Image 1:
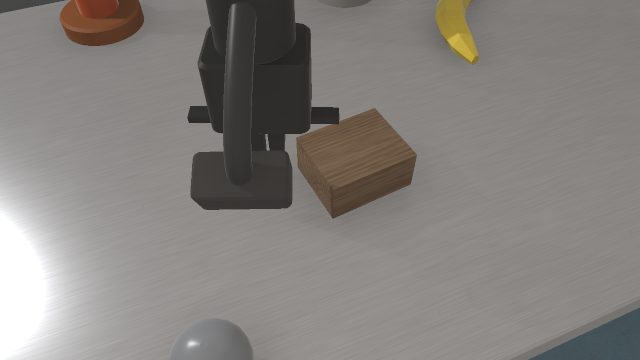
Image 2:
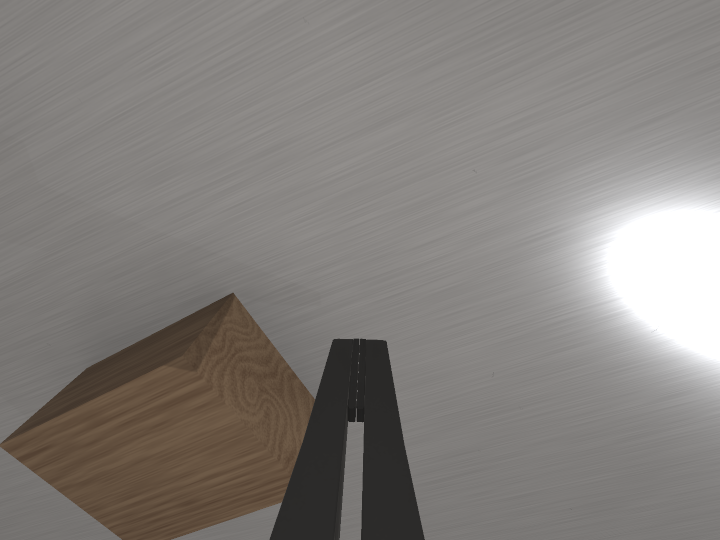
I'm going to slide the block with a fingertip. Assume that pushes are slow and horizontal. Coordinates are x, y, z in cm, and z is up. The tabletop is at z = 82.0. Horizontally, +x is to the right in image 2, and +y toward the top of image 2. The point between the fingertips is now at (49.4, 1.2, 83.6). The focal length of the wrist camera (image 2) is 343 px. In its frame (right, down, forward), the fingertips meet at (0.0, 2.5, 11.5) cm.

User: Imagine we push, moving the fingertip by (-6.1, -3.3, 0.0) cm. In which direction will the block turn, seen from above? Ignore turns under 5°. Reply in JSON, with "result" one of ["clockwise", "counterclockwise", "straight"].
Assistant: {"result": "straight"}

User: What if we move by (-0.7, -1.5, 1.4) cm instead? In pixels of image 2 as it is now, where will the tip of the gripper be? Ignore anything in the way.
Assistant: (335, 411)

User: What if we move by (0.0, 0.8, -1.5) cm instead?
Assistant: (361, 303)

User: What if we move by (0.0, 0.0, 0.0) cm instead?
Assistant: (359, 344)
